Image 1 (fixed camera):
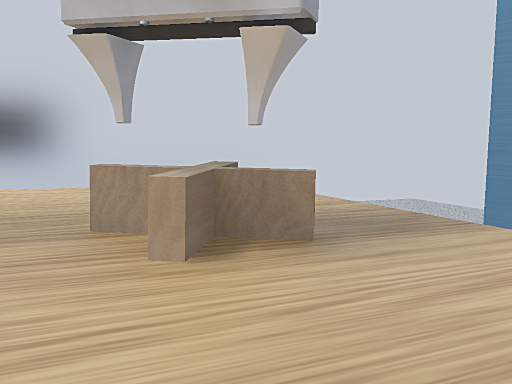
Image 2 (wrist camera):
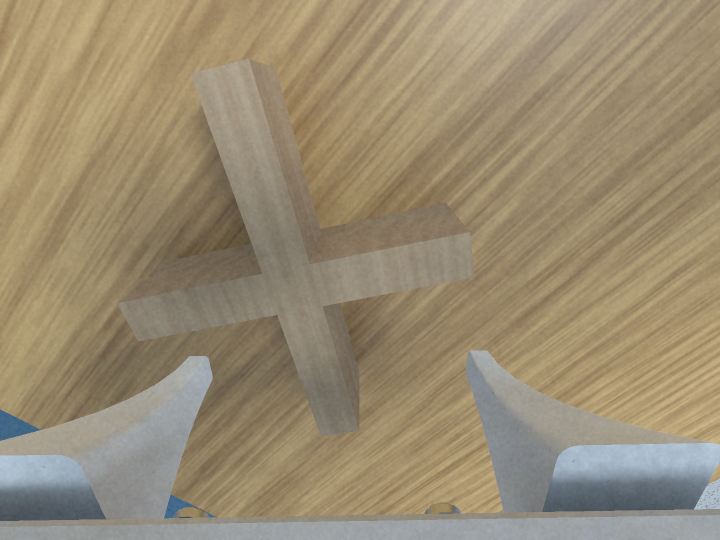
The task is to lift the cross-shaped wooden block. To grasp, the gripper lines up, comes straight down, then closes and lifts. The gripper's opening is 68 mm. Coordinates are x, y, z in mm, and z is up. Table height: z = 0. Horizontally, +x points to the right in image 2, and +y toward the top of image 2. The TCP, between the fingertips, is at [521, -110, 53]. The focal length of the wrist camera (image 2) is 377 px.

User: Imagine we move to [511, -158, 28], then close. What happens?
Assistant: It's held firmly, and lifts cleanly.
